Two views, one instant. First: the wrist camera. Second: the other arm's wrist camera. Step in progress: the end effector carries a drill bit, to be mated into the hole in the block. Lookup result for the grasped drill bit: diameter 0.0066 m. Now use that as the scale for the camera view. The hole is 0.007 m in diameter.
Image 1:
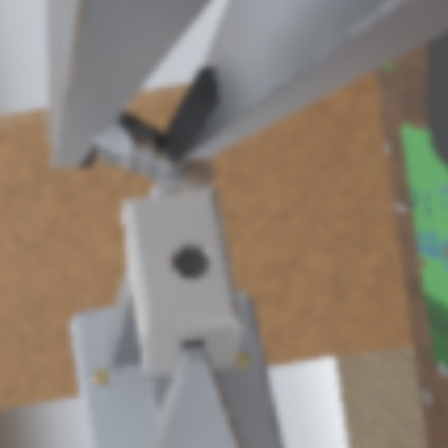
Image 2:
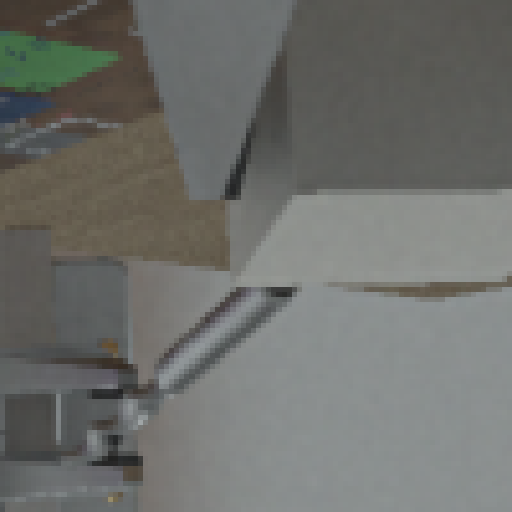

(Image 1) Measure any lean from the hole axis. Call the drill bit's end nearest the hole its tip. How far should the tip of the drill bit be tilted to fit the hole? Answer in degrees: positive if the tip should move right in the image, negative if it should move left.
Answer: -6°
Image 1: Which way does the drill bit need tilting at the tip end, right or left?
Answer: Left
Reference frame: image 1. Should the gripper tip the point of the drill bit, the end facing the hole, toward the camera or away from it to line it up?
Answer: Toward the camera
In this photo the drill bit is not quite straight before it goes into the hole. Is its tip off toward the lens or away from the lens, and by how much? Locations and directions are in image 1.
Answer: Away from the lens, 19°
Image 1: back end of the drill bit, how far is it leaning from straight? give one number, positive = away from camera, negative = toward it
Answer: -19°
